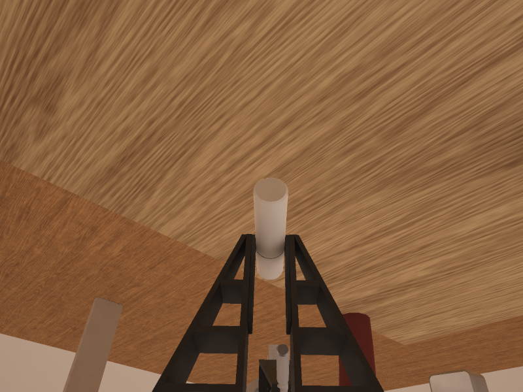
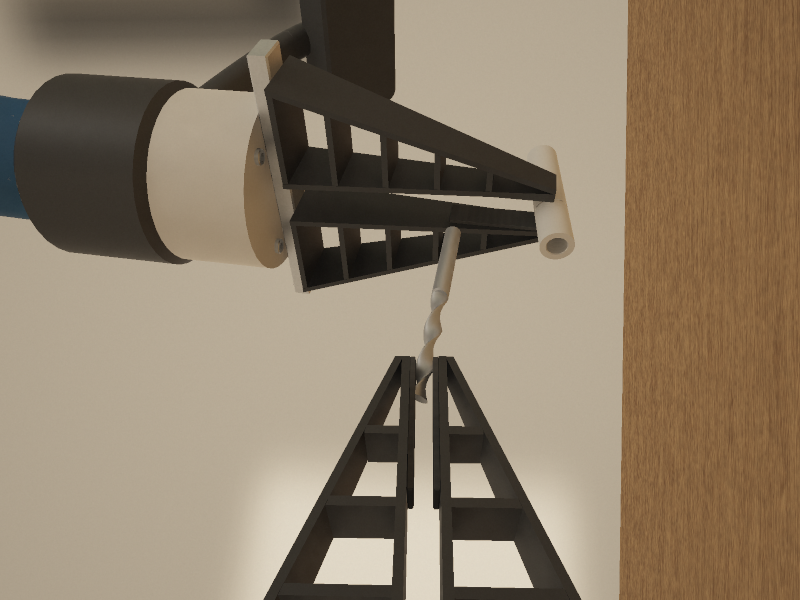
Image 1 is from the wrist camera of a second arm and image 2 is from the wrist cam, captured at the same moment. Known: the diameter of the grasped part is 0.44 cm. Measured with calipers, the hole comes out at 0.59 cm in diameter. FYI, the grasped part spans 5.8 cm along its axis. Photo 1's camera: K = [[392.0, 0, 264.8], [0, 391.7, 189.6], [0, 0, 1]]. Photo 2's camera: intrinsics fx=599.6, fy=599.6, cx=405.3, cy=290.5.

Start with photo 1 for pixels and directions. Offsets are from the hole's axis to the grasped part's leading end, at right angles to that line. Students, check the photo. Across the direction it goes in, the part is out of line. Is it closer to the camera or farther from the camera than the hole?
Closer
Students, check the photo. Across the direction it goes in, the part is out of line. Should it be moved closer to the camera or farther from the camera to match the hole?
Farther
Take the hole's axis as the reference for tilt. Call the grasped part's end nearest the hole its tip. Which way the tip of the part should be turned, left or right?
It should be turned to the right.
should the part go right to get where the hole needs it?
no
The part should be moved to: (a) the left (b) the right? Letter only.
a
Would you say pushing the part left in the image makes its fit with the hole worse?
No
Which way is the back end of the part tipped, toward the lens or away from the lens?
Toward the lens
